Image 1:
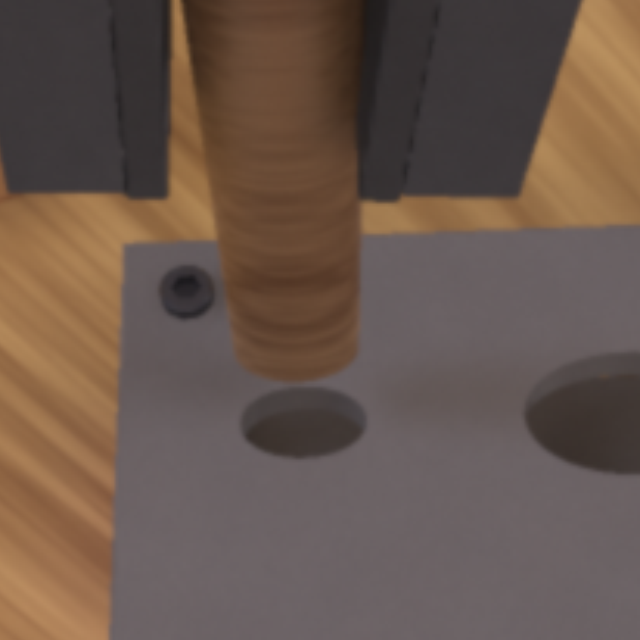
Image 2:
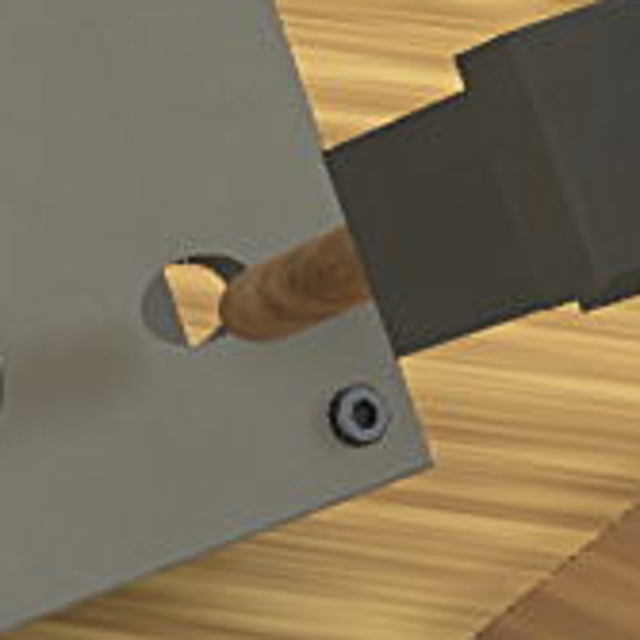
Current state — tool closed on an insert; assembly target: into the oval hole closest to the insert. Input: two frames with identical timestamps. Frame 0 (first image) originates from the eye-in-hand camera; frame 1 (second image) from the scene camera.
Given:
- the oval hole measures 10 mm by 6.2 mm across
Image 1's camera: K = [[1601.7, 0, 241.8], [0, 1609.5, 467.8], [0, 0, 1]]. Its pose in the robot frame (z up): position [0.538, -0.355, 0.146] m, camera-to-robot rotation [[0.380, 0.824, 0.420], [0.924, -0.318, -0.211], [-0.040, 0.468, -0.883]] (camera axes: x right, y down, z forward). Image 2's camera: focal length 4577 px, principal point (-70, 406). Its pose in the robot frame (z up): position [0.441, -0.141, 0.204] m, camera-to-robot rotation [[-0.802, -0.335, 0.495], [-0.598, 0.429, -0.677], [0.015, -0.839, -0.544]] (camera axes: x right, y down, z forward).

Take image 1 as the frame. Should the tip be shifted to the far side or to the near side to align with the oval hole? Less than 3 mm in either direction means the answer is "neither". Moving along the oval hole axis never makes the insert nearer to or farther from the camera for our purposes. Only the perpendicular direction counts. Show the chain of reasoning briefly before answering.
Image 1: tip at (296, 350), oval hole at (303, 422)
Image 2: tip at (270, 302), oval hole at (198, 299)
Let g be the gap along the axis, d the offset away from image 1's camera, and s the offset to the right in image 1
s ≈ -0.1 mm
In image 1 it looks 5.3 mm out along the axis: 0.44 g + 0.9 d = 5.3
In image 2 it looks 4.7 mm out along the axis: 0.53 g + 0.06 d - 0.85 s = 4.7
Solving: g = 8.5 mm, d = 1.7 mm
Answer: neither

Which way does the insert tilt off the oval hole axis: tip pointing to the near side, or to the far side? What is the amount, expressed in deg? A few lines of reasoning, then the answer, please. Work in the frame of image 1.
Tip at (296, 350)
30 mm back along its center line: (281, 121)
If it were straight, that would be at (277, 93)
The difference has a component of 27.8 px to the near side
At about 14.48 px/mm, that's 27.8 / 14.48 = 1.9 mm
Its rear end leans asin(1.9 / 30) = 4° that way, so its tip points to the far side
Answer: 4° to the far side

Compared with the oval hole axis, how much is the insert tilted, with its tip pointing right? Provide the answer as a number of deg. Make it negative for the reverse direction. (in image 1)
0
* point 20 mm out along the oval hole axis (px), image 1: (293, 288)
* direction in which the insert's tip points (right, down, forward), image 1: [0.06, 0.36, 0.93]
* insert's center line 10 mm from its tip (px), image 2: (343, 269)
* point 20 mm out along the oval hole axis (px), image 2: (348, 250)
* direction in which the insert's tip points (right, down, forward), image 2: [-0.43, 0.20, 0.88]
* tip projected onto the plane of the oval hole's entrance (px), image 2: (209, 321)
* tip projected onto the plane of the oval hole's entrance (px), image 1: (300, 402)

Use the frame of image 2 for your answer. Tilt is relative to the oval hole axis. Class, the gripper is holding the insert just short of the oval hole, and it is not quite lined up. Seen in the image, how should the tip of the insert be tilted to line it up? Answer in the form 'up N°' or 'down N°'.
up 4°

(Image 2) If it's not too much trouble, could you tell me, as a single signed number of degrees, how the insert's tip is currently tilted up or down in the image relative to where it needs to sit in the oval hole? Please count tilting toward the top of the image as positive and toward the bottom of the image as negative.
-4°
